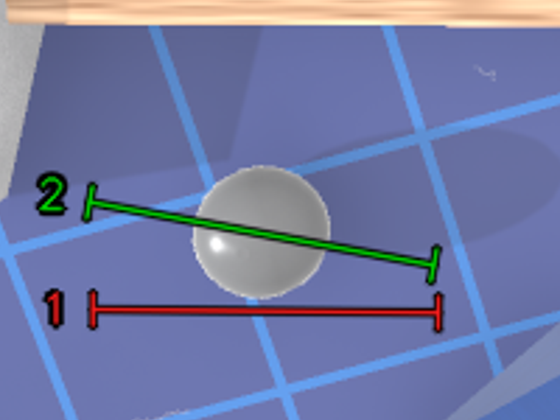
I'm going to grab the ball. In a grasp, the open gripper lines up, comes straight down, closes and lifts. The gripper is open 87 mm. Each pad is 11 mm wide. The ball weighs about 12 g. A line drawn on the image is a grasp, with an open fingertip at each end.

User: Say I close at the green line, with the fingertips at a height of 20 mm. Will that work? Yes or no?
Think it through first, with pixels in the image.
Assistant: Open fingertips: (89, 202) and (433, 265)
Way in: clear.
The fingers overlap it by 14 mm from their tips.
Width at the pads: 31 mm
Once gripped, the pads press on it about 10° from head-on.
Weight: about 12 g
Center of mass: (262, 231), 1 mm horizontally from the middle of where it's gripped
The pads can hold that.
Answer: Yes
